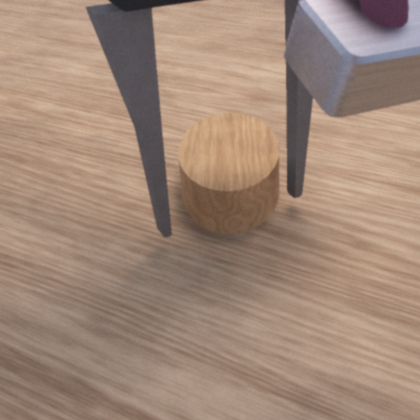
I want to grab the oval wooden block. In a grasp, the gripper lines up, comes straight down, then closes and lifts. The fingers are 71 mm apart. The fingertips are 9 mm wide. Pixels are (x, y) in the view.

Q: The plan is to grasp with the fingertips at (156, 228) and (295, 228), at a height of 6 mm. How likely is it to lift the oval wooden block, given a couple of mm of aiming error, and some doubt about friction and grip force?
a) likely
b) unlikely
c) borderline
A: b
